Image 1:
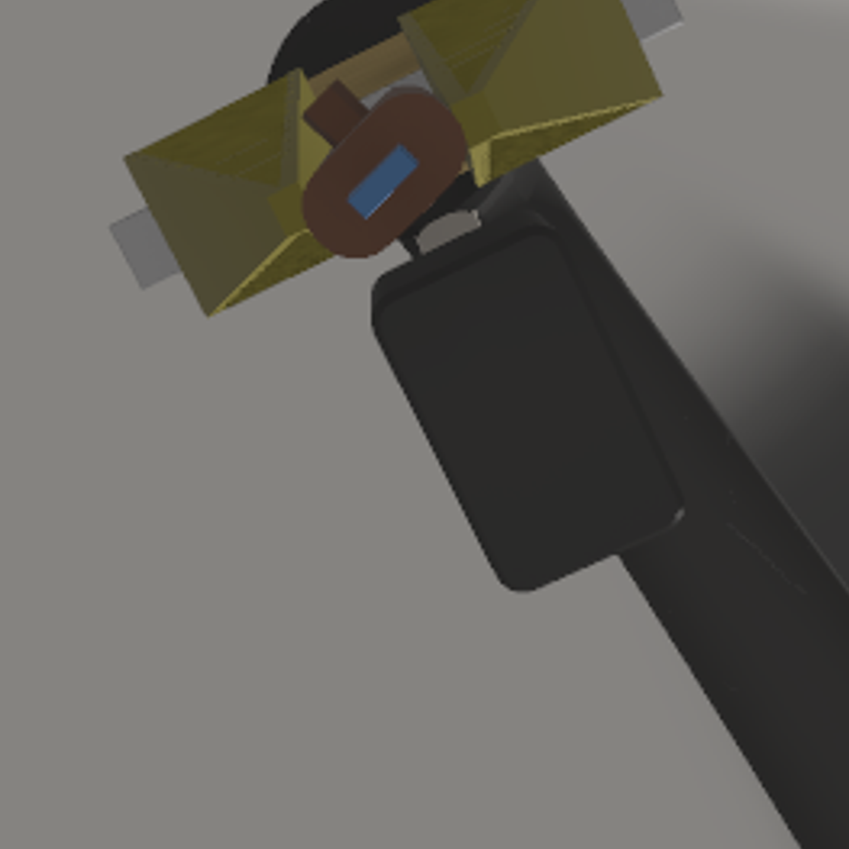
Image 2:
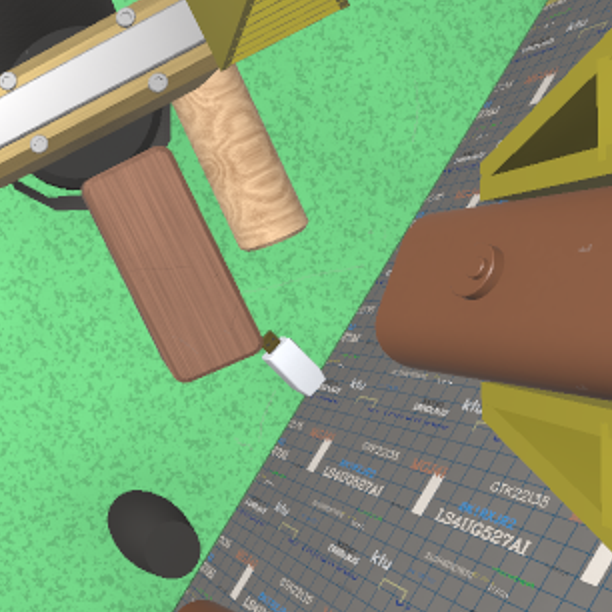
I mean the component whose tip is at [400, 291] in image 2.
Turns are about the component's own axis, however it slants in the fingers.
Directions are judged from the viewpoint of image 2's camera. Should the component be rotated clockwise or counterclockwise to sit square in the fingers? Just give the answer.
counterclockwise
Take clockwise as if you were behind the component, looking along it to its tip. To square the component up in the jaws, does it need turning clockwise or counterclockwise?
counterclockwise
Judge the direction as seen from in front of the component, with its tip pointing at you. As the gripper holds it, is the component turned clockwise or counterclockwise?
counterclockwise
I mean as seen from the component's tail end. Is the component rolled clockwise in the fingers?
yes
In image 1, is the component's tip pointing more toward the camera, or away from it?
toward
